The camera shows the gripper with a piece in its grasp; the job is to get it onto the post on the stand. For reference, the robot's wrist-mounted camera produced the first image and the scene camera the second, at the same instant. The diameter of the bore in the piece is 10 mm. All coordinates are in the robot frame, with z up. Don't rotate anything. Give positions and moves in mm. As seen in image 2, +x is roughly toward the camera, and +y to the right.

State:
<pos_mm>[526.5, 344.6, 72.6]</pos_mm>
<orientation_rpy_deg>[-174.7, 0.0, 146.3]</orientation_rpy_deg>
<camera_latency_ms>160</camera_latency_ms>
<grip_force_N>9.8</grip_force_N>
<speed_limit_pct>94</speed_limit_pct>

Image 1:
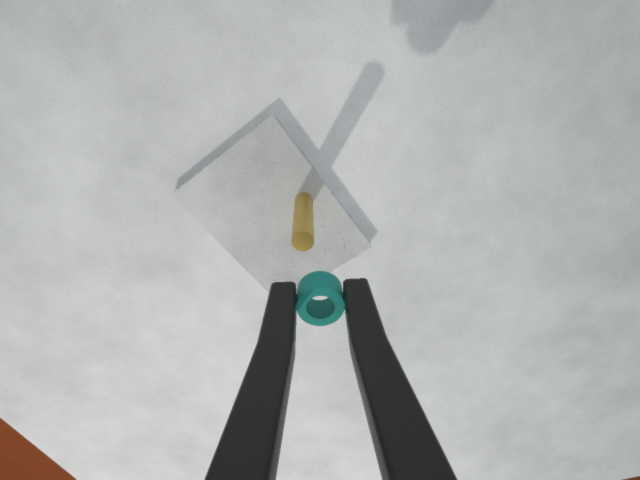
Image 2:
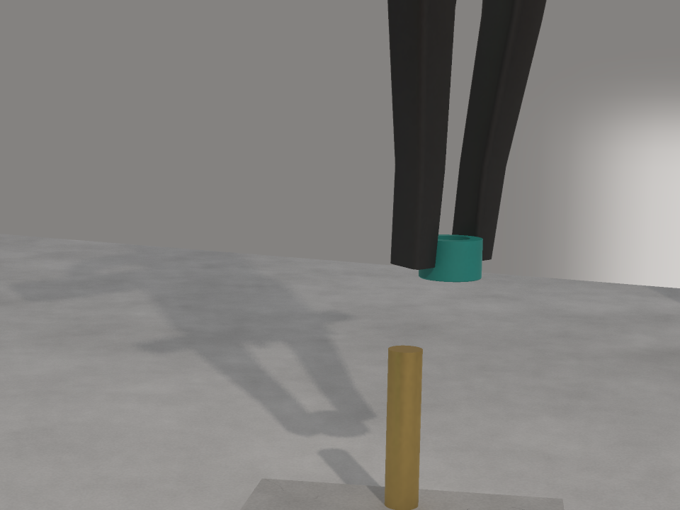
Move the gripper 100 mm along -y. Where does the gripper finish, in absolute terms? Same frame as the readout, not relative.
[526.5, 244.6, 72.6]
